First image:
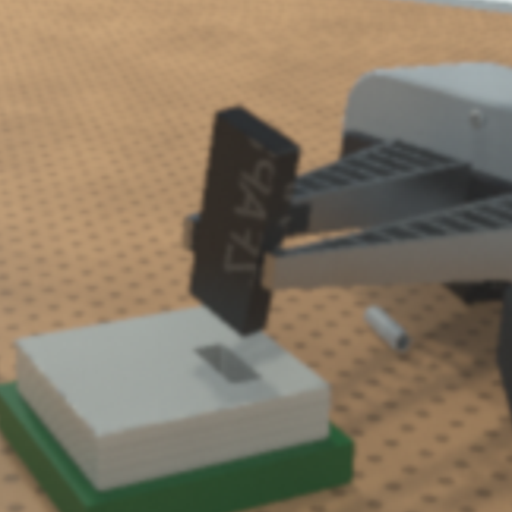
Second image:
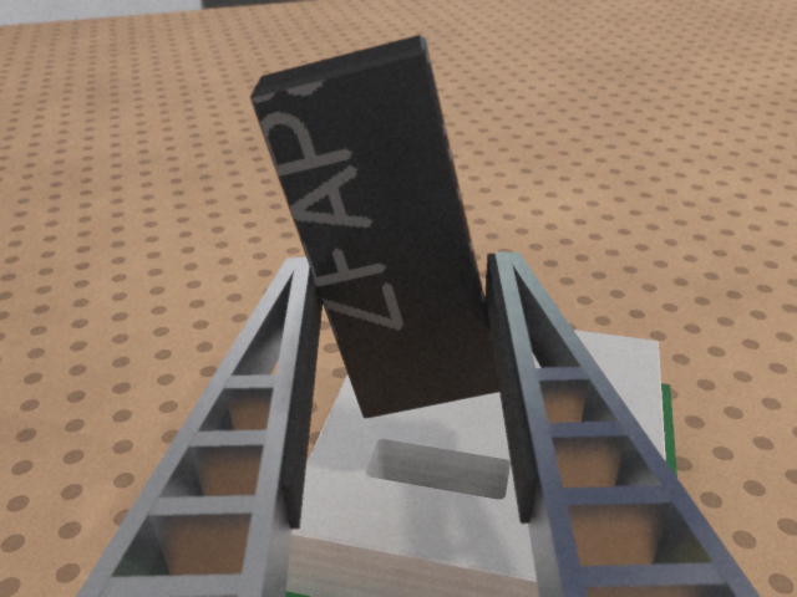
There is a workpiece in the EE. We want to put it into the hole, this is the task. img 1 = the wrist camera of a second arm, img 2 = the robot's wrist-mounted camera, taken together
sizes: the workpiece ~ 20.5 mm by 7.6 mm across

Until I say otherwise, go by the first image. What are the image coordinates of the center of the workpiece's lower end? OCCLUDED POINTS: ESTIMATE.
[226, 312]
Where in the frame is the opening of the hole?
[227, 363]
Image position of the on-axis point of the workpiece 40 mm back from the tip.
[252, 162]
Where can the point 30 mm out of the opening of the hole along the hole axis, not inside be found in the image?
[230, 244]
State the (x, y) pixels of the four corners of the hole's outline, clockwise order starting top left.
[191, 348], [222, 343], [263, 377], [231, 384]
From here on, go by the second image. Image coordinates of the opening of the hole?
[438, 468]
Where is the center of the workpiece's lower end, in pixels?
[432, 391]
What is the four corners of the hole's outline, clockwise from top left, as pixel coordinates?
[378, 438], [511, 460], [504, 500], [364, 476]
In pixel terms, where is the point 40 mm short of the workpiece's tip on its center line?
[357, 131]
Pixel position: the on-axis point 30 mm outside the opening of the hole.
[443, 306]
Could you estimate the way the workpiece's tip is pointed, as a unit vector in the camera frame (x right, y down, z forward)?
[0.24, 0.83, 0.50]
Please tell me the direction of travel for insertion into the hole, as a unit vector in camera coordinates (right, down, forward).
[0.01, 0.83, 0.56]
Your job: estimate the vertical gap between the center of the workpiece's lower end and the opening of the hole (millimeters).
14.0 mm
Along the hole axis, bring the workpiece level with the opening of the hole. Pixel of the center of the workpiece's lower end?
[431, 460]
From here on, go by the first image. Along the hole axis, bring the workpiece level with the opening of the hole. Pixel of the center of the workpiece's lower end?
[225, 366]
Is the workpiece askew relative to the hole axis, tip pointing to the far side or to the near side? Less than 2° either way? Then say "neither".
Far side
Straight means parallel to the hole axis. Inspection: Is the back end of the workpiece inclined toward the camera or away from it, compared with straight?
The back end is inclined 13° toward the camera.
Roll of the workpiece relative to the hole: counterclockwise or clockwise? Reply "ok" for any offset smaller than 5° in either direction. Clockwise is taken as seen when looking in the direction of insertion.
Counterclockwise
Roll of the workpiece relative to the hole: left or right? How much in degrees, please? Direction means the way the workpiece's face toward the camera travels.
Right, 14°
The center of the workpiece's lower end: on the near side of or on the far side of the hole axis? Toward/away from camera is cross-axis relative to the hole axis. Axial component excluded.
Near side
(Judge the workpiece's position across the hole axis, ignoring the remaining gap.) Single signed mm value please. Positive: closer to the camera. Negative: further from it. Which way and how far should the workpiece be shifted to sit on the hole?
-1.8
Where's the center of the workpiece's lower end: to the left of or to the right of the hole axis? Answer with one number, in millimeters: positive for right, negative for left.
-0.5
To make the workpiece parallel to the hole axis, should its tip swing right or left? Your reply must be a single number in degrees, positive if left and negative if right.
-7
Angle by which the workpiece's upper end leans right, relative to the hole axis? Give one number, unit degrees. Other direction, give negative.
7
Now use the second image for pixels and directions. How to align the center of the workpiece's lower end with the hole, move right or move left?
Right
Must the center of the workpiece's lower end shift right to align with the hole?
Yes
